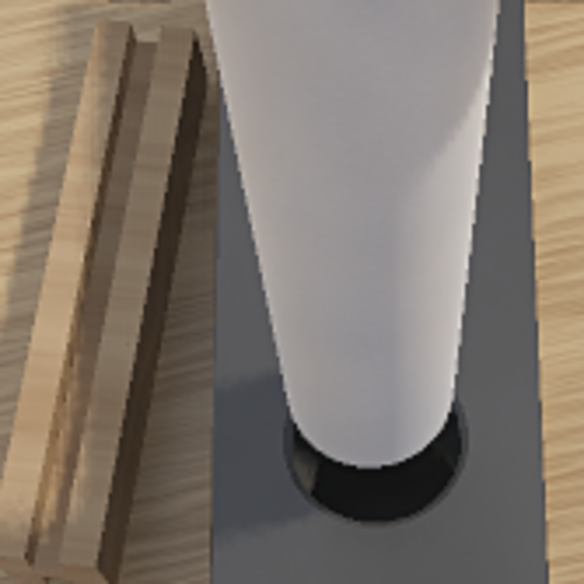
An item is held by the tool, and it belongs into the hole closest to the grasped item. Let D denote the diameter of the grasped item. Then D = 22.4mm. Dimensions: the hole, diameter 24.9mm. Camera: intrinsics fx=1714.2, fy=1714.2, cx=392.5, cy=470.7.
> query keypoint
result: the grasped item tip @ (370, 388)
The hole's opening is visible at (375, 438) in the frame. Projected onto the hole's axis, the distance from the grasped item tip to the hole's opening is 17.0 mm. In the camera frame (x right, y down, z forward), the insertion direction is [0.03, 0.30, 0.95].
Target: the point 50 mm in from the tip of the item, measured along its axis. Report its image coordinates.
(364, 251)

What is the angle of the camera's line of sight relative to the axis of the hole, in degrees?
19°

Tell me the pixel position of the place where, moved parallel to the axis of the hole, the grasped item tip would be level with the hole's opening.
(375, 429)

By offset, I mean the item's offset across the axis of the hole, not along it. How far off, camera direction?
1.4 mm too far from the camera.

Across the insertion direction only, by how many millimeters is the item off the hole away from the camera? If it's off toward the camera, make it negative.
+1.4 mm

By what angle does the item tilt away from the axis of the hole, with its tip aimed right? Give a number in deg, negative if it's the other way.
-1

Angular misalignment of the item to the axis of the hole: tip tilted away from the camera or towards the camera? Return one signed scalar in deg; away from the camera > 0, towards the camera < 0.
3

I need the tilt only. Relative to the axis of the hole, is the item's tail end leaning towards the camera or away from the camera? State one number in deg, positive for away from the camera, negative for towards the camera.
-3
